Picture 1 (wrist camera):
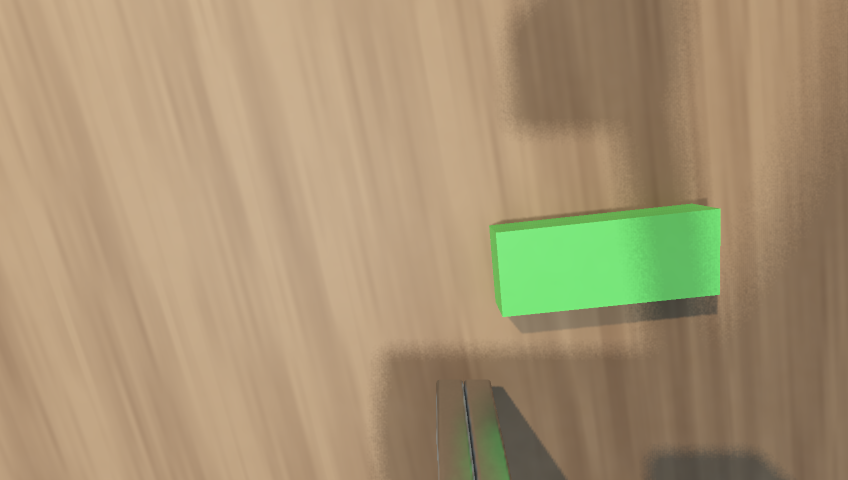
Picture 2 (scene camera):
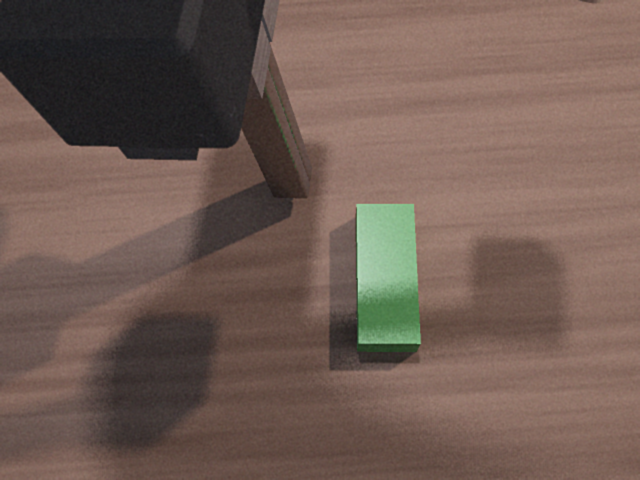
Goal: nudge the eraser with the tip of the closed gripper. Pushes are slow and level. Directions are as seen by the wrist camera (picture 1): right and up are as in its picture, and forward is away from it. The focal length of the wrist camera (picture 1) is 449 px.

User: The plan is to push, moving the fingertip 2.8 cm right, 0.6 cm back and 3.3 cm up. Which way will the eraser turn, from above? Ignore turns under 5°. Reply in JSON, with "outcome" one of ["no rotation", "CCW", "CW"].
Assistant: {"outcome": "CW"}
